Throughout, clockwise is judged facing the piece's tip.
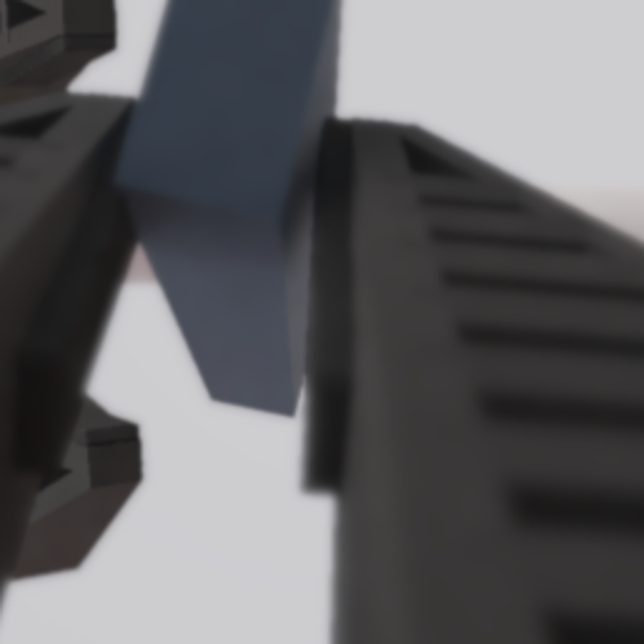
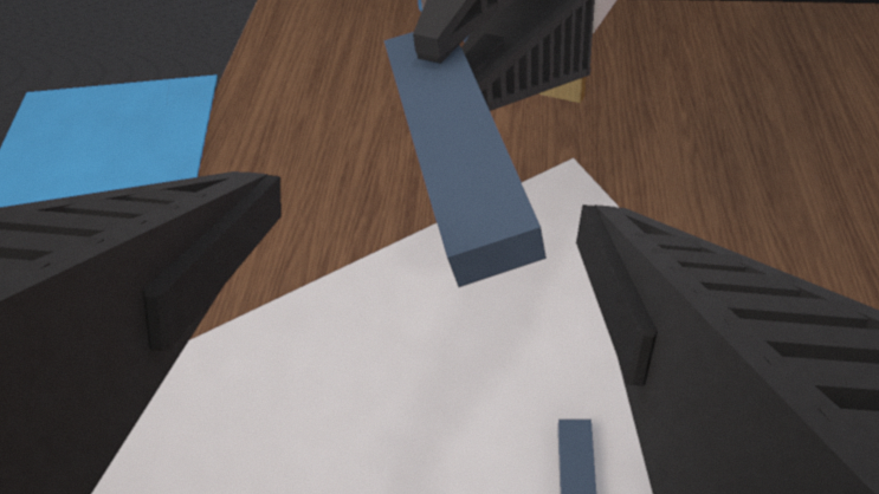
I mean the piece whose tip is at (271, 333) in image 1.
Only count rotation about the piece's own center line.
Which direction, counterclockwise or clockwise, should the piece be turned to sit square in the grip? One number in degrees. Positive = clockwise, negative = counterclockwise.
8
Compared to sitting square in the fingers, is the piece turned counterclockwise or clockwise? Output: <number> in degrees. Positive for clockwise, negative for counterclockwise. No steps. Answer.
-8
